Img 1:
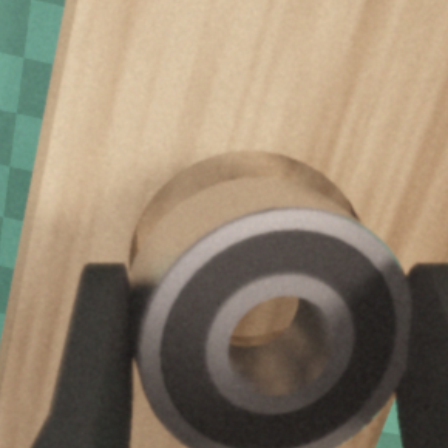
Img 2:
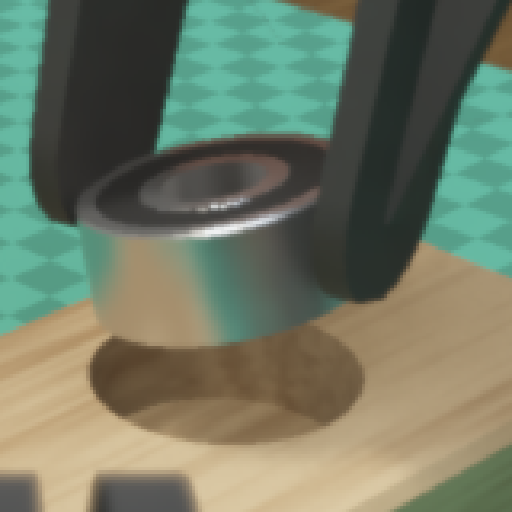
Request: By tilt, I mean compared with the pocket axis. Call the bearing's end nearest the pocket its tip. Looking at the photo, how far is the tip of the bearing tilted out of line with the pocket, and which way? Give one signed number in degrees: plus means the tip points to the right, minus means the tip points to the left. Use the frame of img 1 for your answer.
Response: -11.9°
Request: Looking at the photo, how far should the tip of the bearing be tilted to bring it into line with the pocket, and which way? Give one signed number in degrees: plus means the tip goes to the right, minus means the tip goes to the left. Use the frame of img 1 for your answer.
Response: 11.9°
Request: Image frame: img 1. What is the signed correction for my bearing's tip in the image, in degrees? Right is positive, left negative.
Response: 11.9°
